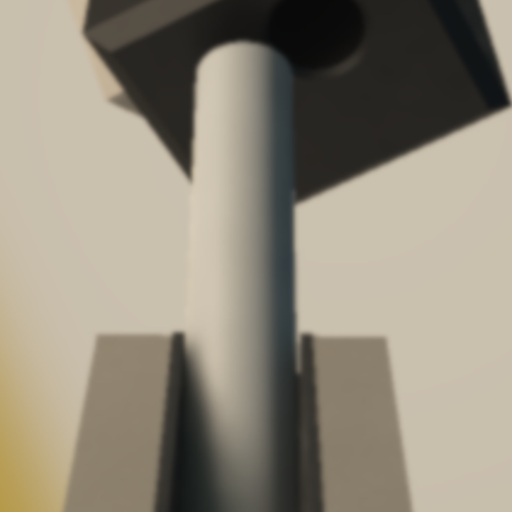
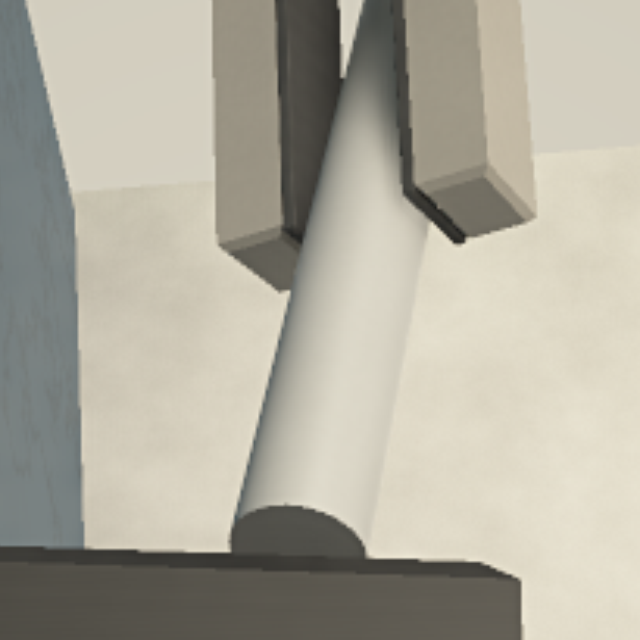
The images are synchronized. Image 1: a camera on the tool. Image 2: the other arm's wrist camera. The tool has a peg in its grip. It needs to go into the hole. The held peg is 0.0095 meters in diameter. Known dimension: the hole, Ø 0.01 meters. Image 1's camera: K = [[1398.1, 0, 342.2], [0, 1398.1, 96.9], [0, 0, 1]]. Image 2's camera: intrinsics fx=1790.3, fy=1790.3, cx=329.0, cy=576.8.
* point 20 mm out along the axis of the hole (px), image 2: (195, 354)
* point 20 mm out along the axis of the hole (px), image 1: (328, 143)
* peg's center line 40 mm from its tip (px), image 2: (379, 176)
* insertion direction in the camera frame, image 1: [-0.07, -0.54, 0.84]
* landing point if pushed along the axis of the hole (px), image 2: (296, 603)
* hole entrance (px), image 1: (316, 31)
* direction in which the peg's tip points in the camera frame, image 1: [-0.04, -0.73, 0.68]
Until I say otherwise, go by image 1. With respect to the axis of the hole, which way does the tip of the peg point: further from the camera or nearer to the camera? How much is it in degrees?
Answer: nearer, 15 degrees
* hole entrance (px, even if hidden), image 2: (179, 606)
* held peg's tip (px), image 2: (297, 551)
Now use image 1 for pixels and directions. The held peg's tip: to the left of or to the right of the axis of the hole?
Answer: left
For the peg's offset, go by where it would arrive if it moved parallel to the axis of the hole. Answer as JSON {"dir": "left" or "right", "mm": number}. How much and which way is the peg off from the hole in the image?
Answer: {"dir": "left", "mm": 7.5}
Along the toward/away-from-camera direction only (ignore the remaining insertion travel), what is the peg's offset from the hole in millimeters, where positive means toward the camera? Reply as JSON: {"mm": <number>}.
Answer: {"mm": -2.4}
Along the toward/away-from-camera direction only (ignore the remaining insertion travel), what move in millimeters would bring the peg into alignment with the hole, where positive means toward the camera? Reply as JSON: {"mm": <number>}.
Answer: {"mm": 2.4}
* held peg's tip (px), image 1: (244, 76)
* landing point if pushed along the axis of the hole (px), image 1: (244, 56)
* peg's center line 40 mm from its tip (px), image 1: (240, 436)
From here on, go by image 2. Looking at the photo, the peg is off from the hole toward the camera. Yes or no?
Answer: Yes
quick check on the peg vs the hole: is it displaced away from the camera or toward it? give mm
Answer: toward the camera, 1.4 mm
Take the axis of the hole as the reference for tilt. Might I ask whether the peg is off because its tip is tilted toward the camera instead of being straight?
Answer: Yes
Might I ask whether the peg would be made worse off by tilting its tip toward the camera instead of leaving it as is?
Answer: Yes
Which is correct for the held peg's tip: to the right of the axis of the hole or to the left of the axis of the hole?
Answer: right
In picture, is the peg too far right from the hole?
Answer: Yes
